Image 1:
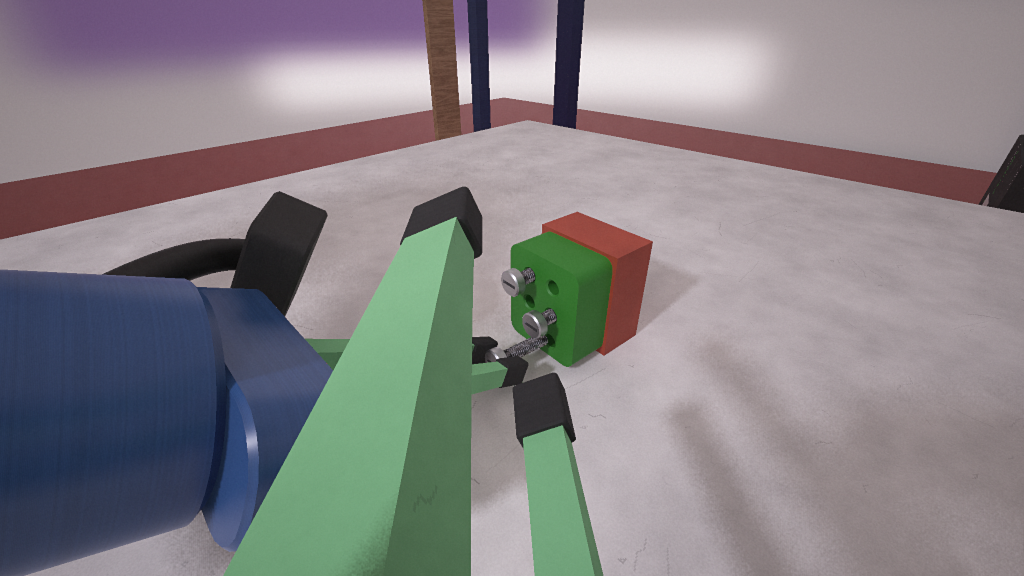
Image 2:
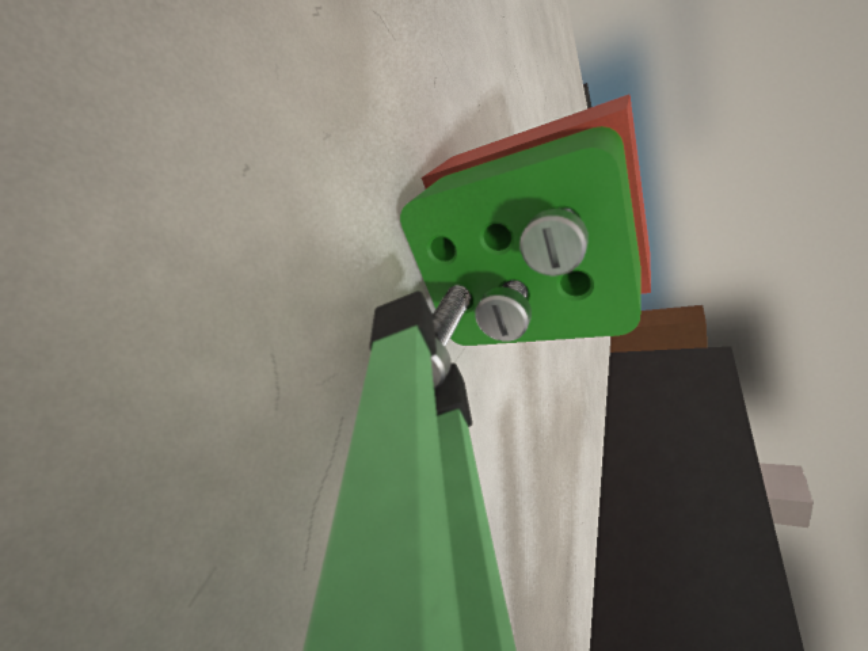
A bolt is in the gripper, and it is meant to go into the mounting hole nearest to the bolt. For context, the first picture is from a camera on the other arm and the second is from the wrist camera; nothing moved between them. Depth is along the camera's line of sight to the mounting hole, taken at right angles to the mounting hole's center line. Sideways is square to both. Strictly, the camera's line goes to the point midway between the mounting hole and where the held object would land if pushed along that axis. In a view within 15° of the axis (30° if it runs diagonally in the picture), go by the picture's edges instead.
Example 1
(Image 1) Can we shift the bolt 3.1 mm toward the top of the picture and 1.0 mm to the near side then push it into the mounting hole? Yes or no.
No. That move goes the wrong way. Tilt the bolt's tail end 2° toward the bottom of the picture and 2° to the far side, pivoting on its tip. Move the bolt 3.1 mm toward the bottom of the picture and 1.0 mm to the near side. Then push it straight in.
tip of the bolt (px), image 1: (543, 338)
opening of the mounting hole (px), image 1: (549, 341)
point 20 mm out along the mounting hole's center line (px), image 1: (523, 355)
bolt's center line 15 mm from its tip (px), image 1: (524, 348)
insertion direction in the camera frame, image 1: [0.77, -0.34, 0.54]
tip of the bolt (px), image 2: (459, 295)
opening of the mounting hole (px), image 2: (460, 300)
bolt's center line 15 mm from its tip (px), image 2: (444, 320)
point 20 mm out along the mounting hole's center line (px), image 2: (437, 335)
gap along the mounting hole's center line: 2.0 mm
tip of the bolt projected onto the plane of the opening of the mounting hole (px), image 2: (461, 292)
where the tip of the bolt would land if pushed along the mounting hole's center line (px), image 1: (545, 337)
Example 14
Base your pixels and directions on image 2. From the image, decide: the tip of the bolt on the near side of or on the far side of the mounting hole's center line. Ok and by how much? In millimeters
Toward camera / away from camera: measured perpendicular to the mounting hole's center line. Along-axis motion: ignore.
3.0 mm to the near side
